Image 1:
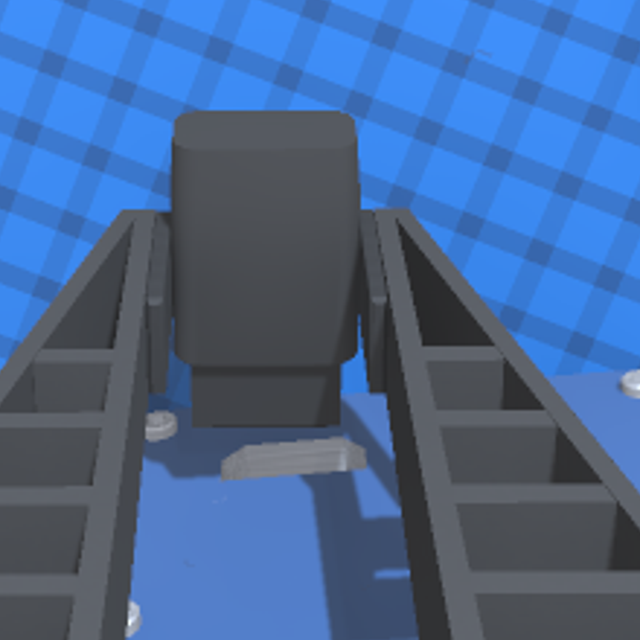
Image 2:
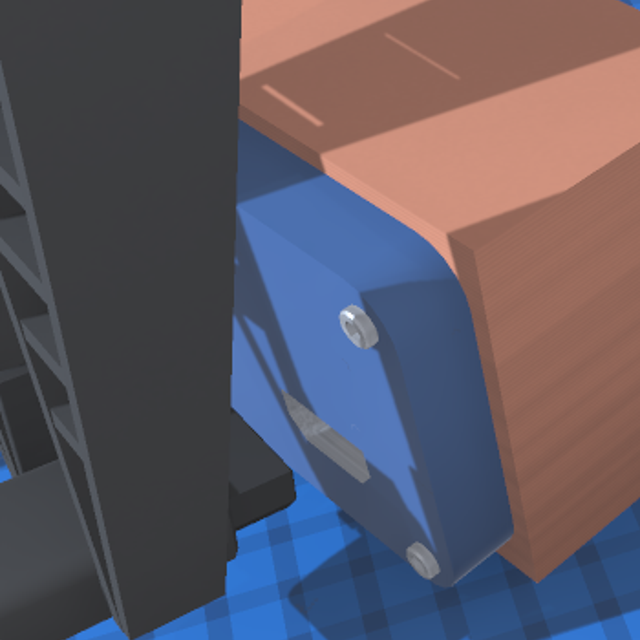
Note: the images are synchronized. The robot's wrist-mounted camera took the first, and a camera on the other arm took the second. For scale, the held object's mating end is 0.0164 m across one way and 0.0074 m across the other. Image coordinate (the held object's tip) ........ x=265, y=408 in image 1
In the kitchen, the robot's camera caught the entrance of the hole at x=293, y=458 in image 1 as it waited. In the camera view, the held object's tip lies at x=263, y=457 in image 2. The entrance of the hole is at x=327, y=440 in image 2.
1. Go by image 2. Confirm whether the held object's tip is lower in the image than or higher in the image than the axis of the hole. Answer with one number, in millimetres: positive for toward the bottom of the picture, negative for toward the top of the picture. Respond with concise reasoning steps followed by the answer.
Tip at x=263, y=457, hole at x=327, y=440
Gap along the axis ≈ 9.4 mm
Pushed straight in, it lands at x=326, y=414
Its miss has a component of 22.1 px toward the top of the picture
Scale that way ≈ 8.07 px/mm
Offset = 22.1 / 8.07 = 2.7 mm
So: -2.7
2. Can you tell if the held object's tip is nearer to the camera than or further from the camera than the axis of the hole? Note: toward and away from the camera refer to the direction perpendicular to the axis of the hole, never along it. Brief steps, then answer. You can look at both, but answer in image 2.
Image 2: tip at x=263, y=457, hole at x=327, y=440
Image 1: tip at x=265, y=408, hole at x=293, y=458
Let g be the gap along the axis, d the offset away from image 2's camera, and s the offset downward in image 2
s ≈ -2.7 mm
In image 2 it looks 7.2 mm out along the axis: 0.95 g + 0.3 d = 7.2
In image 1 it looks -2.4 mm across the axis (right is positive): 0.73 d - 0.68 s = -2.4
Solving: g = 9.4 mm, d = -5.8 mm
So: Nearer
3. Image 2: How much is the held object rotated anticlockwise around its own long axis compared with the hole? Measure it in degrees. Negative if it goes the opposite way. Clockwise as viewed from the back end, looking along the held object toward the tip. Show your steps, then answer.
Across its tip, its midline runs from x=259, y=433 to x=267, y=481
Matched to the hole, that would run from x=259, y=434 to x=266, y=480
So it's rolled about 2° anticlockwise
So: 2
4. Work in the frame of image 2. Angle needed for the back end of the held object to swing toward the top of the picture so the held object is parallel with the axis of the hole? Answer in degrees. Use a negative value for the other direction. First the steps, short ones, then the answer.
Tip at x=263, y=457
20 mm back along its center line: x=98, y=530
If it were straight, that would be at x=114, y=559
The difference has a component of 33.1 px toward the top of the picture
At about 9.0 px/mm, that's 33.1 / 9.0 = 3.7 mm
Its back end leans asin(3.7 / 20) = 11° that way, so its tip points toward the bottom of the picture
So: -11
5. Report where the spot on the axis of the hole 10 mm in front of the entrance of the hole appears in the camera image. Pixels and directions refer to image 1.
x=283, y=377
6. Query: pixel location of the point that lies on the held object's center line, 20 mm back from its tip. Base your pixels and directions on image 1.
x=265, y=248
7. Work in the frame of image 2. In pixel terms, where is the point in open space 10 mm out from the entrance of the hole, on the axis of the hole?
x=261, y=486
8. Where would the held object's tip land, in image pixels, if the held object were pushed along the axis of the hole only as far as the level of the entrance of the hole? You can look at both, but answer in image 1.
x=275, y=486
